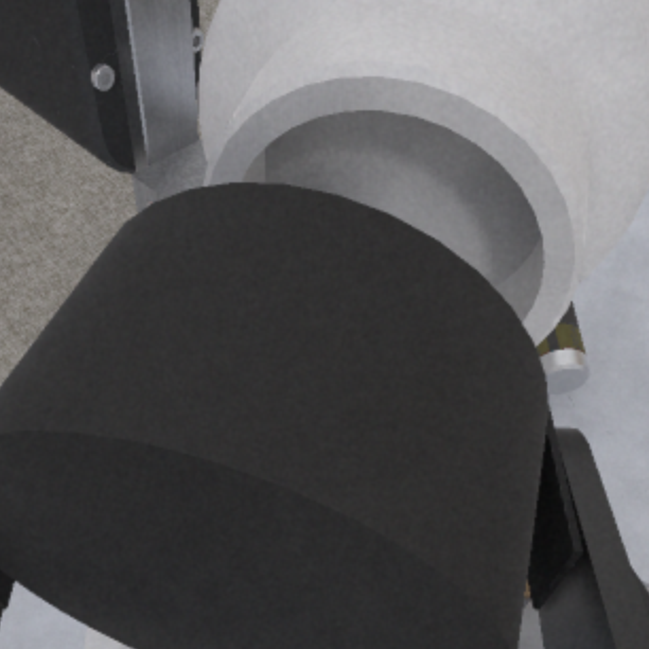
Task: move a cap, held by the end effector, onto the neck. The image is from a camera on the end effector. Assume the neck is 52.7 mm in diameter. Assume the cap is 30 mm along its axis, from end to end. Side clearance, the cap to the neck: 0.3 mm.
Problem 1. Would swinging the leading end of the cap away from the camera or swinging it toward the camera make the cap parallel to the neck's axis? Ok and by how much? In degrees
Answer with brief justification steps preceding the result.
Leading end at [311, 391]
20 mm back along its center line: [256, 528]
If it were straight, that would be at [262, 531]
The difference has a component of 1.1 px toward the camera
At about 3.92 px/mm, that's 1.1 / 3.92 = 0.3 mm
Its back end leans asin(0.3 / 20) = 1° that way, so its leading end points away from the camera
So: toward, 1°
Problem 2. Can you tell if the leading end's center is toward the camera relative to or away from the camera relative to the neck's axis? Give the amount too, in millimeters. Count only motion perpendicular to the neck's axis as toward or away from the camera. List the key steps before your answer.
Leading end at [311, 391], neck at [381, 265]
Gap along the axis ≈ 22.3 mm
Pushed straight on, it lands at [352, 272]
Its miss has a component of 15.8 px away from the camera
Scale that way ≈ 5.53 px/mm
Offset = 15.8 / 5.53 = 2.9 mm
So: away, 2.9 mm
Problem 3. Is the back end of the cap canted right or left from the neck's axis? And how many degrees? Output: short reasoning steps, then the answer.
Leading end at [311, 391]
20 mm back along its center line: [256, 528]
If it were straight, that would be at [262, 531]
The difference has a component of 6.7 px left
At about 9.35 px/mm, that's 6.7 / 9.35 = 0.7 mm
Its back end leans asin(0.7 / 20) = 2° that way, so its leading end points right
So: left, 2°
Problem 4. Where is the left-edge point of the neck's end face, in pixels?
[206, 204]
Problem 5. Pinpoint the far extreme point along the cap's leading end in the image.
[279, 495]
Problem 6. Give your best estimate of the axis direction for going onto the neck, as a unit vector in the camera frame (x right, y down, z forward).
[0.24, -0.81, 0.54]
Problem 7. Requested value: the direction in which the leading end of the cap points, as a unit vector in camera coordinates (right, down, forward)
[0.27, -0.79, 0.55]
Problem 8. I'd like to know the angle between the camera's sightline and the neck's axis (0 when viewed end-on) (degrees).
41°
